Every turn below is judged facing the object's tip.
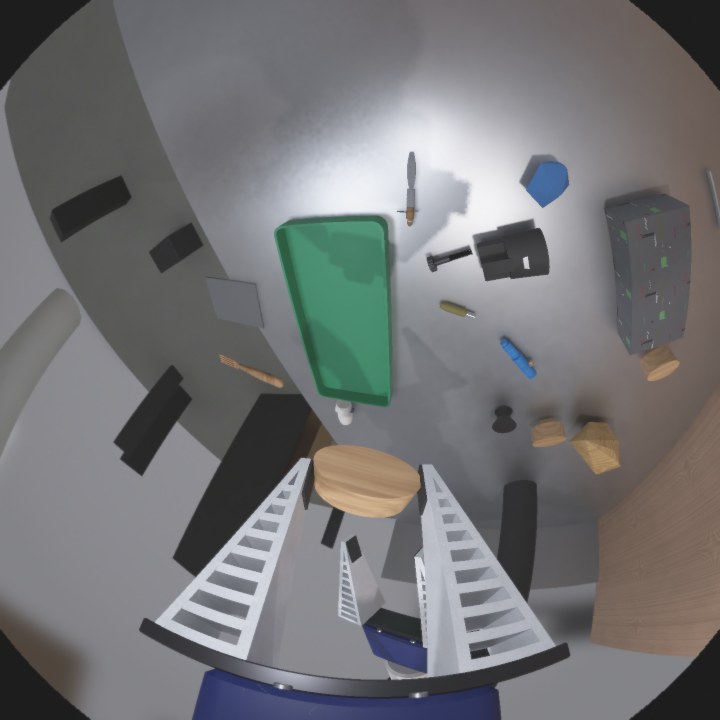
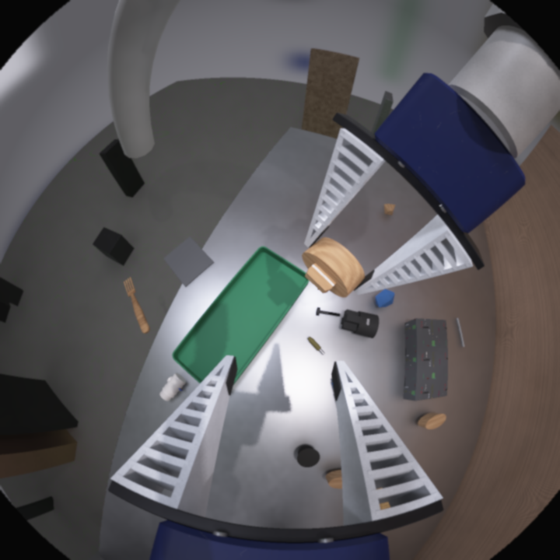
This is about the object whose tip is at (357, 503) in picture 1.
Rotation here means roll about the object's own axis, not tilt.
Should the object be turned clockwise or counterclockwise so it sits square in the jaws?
clockwise
